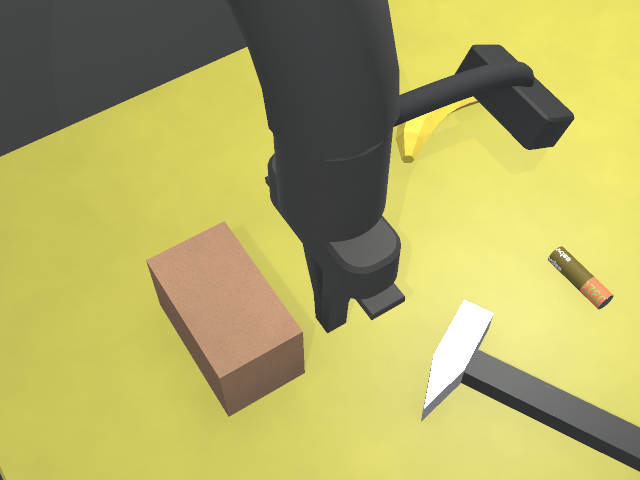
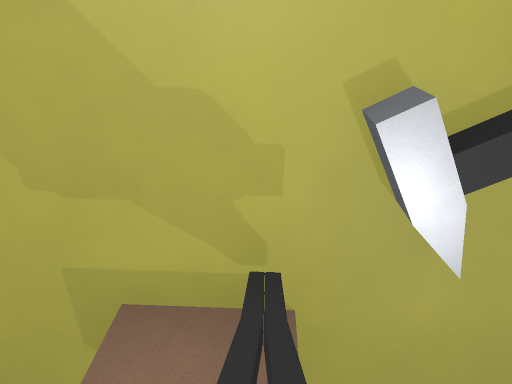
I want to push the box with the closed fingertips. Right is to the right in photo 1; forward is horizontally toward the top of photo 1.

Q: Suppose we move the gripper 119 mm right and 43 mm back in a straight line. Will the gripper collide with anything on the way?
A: Yes
